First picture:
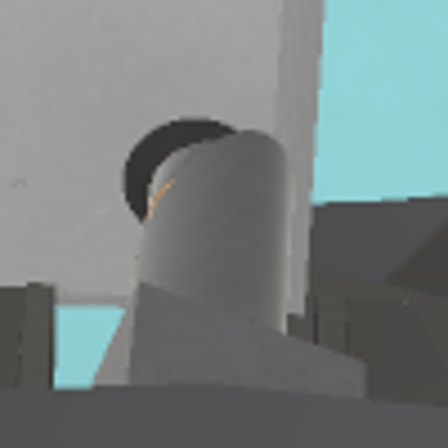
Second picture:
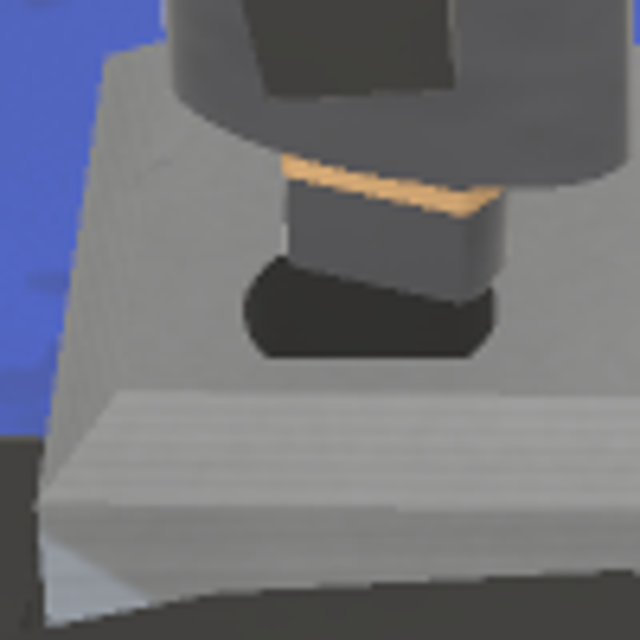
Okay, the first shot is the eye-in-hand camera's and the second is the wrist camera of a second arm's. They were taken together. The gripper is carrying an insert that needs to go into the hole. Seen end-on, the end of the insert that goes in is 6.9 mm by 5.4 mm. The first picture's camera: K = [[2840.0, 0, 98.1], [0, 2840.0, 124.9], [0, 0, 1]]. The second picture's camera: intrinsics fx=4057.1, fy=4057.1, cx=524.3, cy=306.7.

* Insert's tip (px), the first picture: (214, 195)
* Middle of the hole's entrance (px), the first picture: (195, 181)
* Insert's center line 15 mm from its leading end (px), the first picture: (202, 351)
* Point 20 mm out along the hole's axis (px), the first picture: (192, 390)
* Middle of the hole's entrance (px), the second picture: (370, 307)
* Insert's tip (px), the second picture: (399, 250)
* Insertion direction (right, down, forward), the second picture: [-0.01, 0.78, 0.63]
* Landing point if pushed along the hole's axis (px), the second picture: (400, 328)
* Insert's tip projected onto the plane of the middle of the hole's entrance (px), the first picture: (214, 167)

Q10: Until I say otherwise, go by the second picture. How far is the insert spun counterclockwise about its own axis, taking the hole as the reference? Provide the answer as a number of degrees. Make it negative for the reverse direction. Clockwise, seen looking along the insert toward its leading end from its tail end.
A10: -20

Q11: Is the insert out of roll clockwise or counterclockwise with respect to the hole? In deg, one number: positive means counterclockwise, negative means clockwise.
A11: -20

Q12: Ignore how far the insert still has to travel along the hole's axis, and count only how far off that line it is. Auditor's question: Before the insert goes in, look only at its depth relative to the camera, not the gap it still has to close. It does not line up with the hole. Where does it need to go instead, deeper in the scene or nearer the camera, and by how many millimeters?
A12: Deeper in the scene, 1 mm

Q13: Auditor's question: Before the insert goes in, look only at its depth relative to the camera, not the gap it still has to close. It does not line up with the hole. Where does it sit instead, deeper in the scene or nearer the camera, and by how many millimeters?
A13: Nearer the camera, 1 mm

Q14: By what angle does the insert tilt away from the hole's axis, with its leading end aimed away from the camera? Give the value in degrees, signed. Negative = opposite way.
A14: -2

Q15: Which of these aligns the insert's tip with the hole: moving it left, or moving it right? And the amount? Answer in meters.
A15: Left, 0.001 m

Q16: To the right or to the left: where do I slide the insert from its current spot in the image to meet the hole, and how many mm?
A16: To the left, 1 mm

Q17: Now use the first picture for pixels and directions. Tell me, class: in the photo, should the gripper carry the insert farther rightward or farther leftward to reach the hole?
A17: It should carry it farther leftward.

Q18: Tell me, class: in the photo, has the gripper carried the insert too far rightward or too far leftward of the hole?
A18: It has carried it too far rightward.
